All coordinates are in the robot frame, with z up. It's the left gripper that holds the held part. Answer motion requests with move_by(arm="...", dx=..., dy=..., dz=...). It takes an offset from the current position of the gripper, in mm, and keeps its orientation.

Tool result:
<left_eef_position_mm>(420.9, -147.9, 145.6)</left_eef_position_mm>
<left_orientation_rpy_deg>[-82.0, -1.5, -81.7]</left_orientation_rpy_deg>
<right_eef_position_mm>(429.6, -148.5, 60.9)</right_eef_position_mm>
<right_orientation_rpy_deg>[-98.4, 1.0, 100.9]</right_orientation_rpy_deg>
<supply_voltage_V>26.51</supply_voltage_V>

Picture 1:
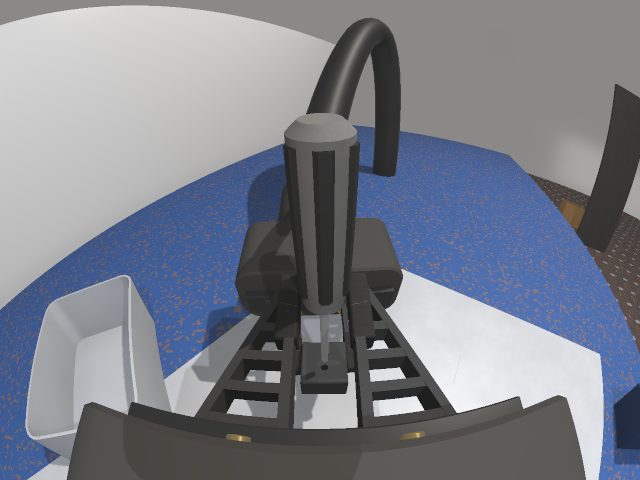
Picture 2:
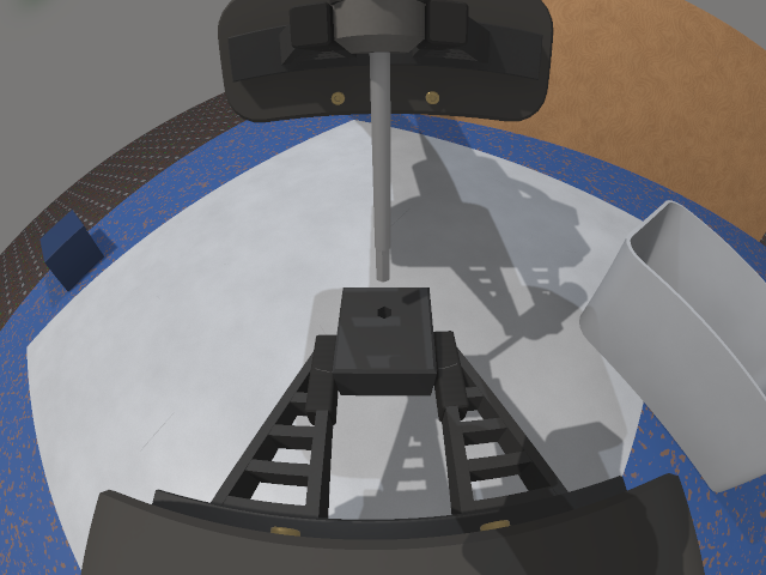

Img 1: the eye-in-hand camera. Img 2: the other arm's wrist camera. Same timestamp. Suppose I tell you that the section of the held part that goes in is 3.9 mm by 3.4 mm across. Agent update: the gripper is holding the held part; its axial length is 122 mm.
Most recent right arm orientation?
[-98.4, 1.0, 100.9]
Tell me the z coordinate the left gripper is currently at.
145.6
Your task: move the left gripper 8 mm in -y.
move_by(arm="left", dx=0.0, dy=-8.0, dz=0.0)
